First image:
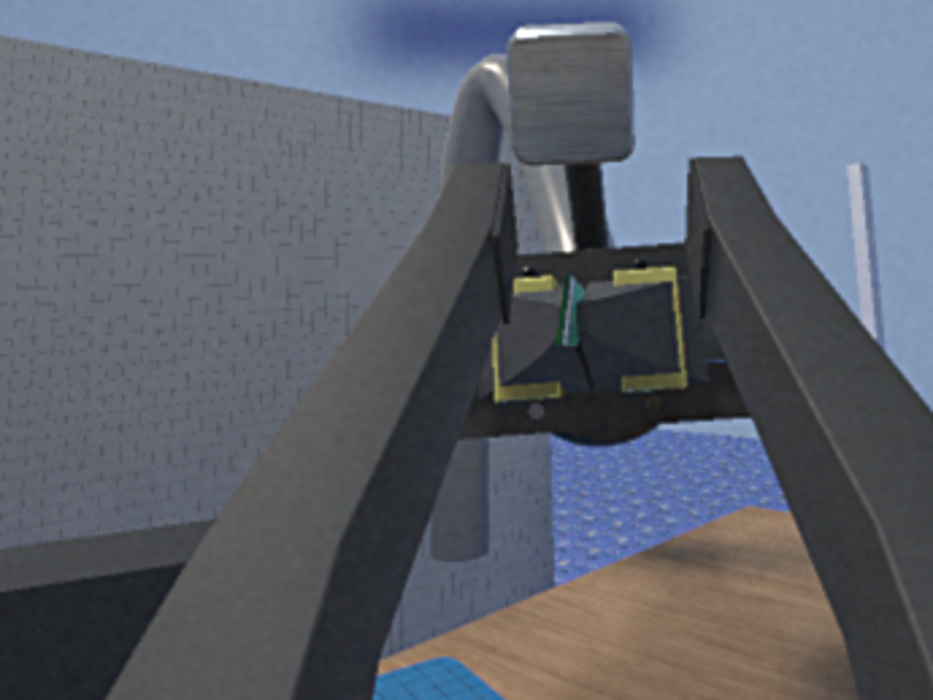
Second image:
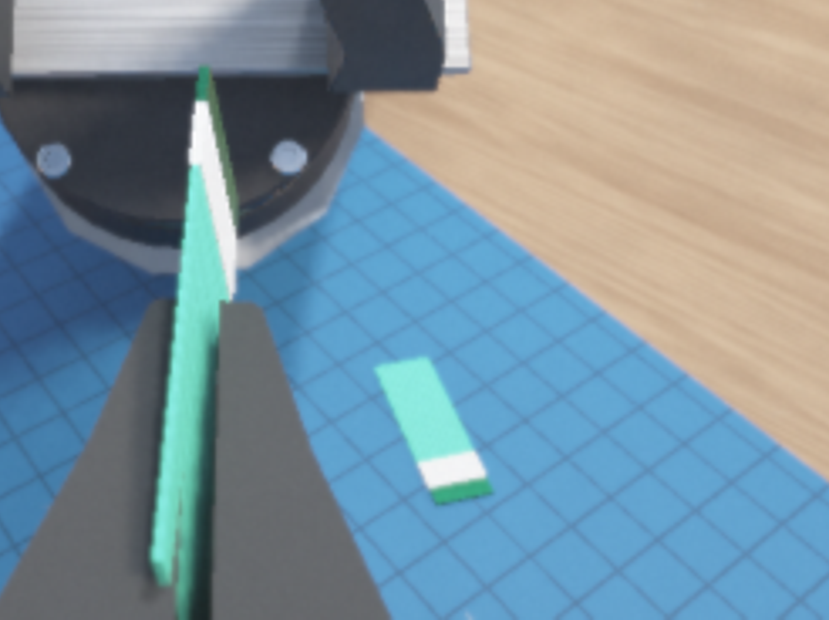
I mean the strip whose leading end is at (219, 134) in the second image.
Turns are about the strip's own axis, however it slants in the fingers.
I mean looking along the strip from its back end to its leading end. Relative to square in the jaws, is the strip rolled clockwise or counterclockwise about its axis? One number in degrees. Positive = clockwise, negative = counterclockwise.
-11

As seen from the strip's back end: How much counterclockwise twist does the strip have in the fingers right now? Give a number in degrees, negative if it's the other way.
11

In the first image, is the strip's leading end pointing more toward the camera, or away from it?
Toward

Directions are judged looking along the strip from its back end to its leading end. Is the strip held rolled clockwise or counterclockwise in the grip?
Counterclockwise

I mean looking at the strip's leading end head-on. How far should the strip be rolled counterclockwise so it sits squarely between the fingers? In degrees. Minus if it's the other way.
11
